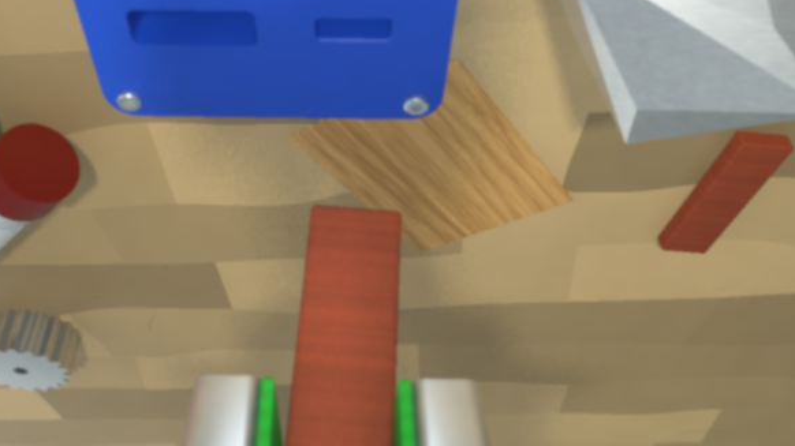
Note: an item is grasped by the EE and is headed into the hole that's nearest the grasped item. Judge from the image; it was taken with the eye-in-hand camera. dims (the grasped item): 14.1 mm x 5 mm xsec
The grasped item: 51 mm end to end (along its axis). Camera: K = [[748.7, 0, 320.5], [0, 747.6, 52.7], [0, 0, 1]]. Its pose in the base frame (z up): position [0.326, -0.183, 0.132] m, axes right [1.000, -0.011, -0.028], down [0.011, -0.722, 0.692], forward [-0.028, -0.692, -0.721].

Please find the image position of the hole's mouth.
(353, 30)
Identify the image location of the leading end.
(356, 213)
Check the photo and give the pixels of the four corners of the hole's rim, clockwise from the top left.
(315, 19), (392, 19), (390, 40), (315, 39)
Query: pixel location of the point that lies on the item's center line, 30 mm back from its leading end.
(341, 420)
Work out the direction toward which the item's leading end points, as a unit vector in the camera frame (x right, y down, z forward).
[0.09, -0.80, 0.59]
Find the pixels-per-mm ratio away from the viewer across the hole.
3.9
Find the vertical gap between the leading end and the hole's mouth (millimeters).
38 mm
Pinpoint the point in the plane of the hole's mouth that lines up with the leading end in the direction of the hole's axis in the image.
(355, 49)
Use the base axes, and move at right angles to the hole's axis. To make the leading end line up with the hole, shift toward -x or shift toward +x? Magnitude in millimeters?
0 mm
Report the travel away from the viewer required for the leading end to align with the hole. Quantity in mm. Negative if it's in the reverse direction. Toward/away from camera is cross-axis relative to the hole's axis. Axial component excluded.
-5
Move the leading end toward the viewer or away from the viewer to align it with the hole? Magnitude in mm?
toward, 5 mm
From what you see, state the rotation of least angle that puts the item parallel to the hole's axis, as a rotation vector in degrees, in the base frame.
[-10, 4, 0]
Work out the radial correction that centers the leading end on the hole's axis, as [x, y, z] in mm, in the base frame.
[-0.4, 5.1, 0.0]
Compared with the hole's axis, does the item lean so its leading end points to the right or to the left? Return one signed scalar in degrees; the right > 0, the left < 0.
4
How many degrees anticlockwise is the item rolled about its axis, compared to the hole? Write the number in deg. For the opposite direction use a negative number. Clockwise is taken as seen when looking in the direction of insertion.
0
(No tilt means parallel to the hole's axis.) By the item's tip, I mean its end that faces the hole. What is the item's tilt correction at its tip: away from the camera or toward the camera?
The tip needs 10° away from the camera.
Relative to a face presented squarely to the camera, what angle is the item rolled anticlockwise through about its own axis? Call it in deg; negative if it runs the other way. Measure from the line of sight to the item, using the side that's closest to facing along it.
1
